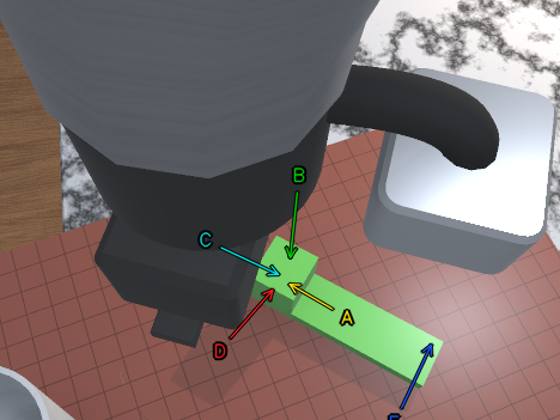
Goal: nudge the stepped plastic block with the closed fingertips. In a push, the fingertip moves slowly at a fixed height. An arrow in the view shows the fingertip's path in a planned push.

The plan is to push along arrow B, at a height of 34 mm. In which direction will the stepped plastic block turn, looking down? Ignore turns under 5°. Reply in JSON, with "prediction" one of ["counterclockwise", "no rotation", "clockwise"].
{"prediction": "counterclockwise"}
